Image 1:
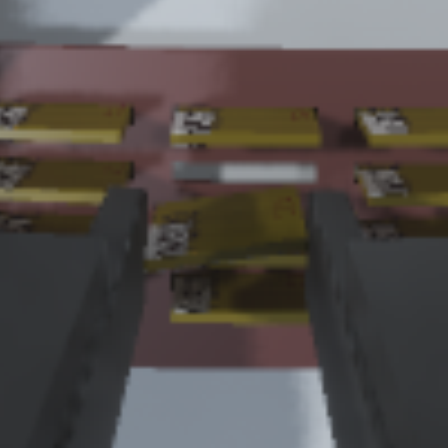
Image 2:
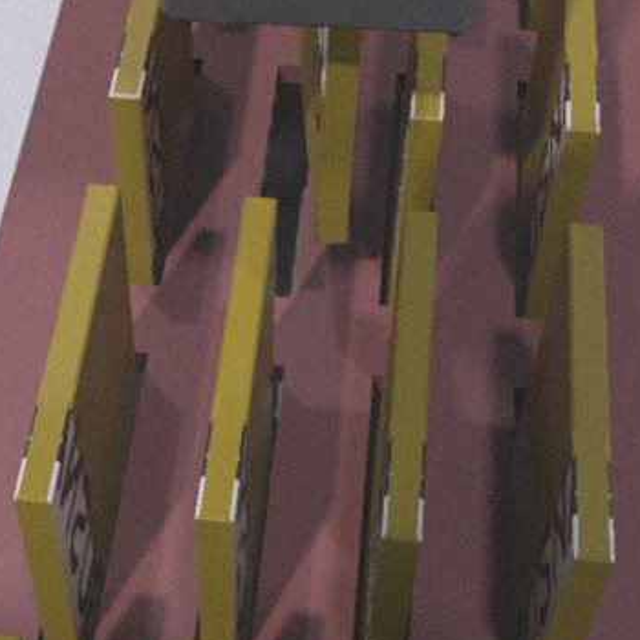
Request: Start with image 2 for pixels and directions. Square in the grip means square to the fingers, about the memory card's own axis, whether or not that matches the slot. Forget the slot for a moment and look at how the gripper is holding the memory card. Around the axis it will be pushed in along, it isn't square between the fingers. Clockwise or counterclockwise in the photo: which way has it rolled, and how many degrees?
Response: counterclockwise, 9 degrees

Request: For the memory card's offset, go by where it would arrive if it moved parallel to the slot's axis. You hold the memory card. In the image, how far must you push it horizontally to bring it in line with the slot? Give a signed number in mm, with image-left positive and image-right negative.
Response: +2 mm

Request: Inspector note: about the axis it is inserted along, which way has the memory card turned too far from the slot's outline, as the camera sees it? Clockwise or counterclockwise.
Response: counterclockwise

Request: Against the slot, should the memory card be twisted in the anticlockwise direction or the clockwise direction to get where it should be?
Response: clockwise

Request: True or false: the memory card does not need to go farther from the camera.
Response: False

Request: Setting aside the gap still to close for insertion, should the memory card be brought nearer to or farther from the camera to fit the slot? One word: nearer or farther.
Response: farther
